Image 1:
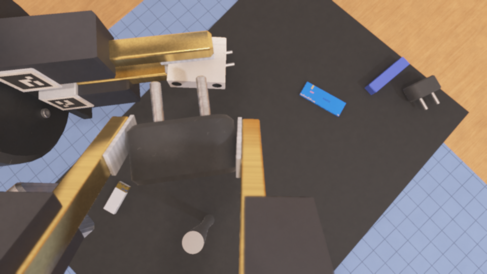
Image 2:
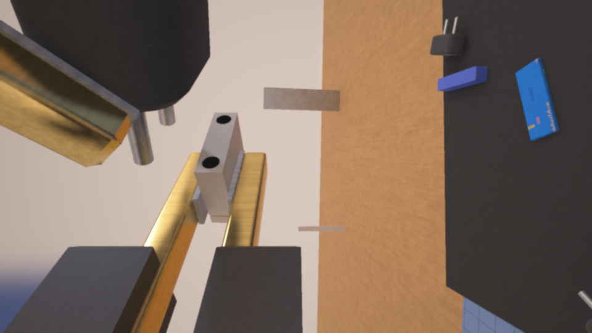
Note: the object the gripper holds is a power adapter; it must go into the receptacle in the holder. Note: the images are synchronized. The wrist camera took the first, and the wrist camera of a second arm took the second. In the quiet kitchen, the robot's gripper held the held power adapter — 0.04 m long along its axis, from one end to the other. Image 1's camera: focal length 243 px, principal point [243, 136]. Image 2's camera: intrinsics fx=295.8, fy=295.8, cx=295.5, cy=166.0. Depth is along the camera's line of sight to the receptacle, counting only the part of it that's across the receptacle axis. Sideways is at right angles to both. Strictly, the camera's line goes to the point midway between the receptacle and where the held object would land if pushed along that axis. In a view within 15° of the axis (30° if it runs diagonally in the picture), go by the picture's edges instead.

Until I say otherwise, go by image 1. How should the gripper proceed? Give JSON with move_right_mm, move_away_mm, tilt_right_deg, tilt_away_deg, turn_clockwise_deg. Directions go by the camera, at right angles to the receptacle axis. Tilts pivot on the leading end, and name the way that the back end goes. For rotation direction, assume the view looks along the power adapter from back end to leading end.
{"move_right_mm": 8.3, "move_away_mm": 12.9, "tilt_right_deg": -10, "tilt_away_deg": -6, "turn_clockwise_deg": 3}
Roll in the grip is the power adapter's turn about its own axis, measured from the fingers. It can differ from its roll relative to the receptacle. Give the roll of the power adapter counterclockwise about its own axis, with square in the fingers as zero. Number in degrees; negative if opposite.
-1
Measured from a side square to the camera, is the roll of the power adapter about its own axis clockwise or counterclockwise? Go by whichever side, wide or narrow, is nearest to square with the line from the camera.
Counterclockwise
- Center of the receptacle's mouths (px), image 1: [196, 84]
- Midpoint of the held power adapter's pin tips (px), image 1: [177, 79]
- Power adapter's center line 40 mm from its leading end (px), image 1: [189, 176]
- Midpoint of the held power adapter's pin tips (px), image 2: [157, 140]
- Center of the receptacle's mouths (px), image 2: [217, 139]
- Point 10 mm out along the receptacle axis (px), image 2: [210, 110]
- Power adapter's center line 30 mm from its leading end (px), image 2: [135, 17]
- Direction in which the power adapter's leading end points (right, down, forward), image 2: [-0.13, 0.80, 0.59]
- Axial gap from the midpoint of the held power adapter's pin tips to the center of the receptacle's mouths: 0.0044 m
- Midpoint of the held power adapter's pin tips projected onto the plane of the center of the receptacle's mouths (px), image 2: [162, 152]
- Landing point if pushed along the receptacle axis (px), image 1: [178, 70]
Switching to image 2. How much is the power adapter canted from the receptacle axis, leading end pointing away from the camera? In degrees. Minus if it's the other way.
-5
